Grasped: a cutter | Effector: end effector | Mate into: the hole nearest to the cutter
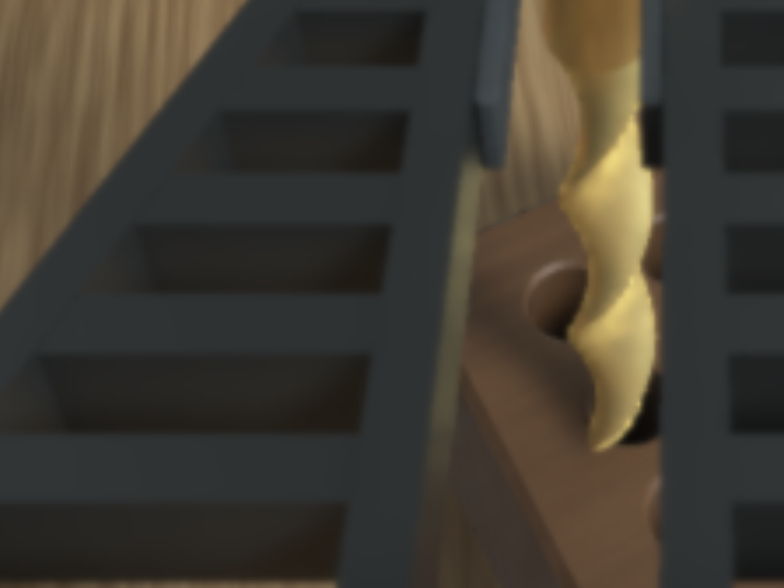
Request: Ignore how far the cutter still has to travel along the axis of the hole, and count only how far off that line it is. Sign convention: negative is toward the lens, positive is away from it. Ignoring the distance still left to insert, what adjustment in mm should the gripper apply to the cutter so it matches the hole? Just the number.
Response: 2
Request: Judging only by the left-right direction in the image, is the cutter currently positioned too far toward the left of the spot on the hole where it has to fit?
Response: Yes
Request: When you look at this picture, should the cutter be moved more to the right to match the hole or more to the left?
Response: right
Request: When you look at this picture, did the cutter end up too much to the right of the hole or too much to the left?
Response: left
